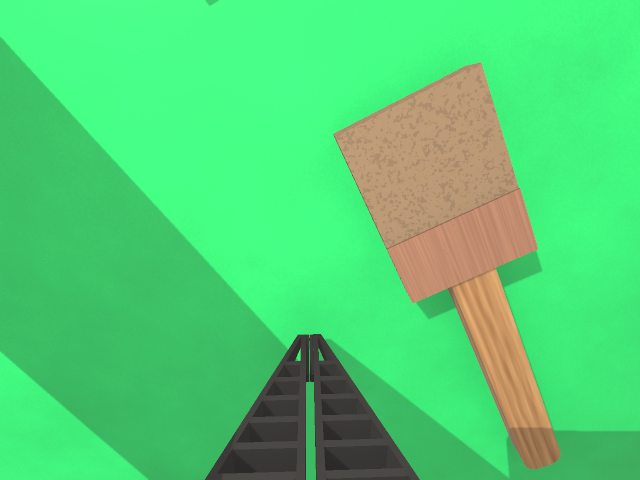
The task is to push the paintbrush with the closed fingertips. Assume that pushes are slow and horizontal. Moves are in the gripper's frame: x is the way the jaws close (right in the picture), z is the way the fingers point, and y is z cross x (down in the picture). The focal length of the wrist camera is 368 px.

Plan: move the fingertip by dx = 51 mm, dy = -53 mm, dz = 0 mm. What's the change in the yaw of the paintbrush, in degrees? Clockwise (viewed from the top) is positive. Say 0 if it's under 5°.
16

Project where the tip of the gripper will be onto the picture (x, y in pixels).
(441, 221)

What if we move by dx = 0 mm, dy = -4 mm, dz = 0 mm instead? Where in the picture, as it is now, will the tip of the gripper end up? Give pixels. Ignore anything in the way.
(309, 329)

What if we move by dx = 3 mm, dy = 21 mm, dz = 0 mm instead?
(317, 376)

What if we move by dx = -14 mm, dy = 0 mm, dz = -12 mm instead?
(275, 356)

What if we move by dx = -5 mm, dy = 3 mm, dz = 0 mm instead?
(298, 345)
